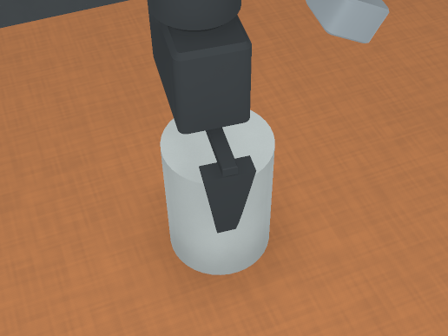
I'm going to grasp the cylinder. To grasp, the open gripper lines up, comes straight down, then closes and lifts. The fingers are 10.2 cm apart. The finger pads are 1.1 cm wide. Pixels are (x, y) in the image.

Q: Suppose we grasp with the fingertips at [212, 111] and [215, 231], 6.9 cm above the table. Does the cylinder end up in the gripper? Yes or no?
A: Yes
